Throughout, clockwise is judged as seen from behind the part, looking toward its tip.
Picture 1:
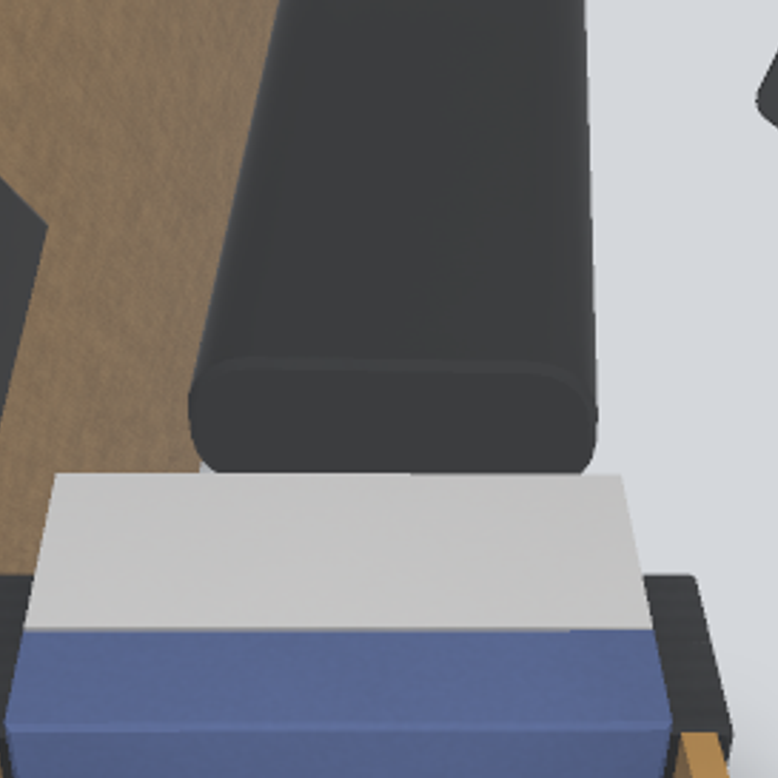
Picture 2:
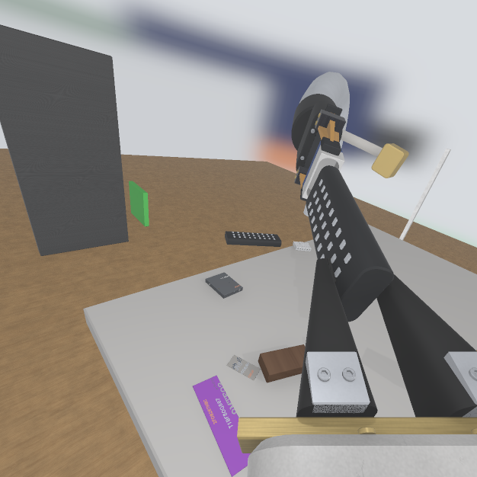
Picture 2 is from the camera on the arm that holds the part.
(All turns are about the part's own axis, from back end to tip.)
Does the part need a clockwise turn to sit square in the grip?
No

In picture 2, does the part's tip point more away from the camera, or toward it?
Away

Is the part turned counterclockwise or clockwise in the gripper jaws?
Clockwise
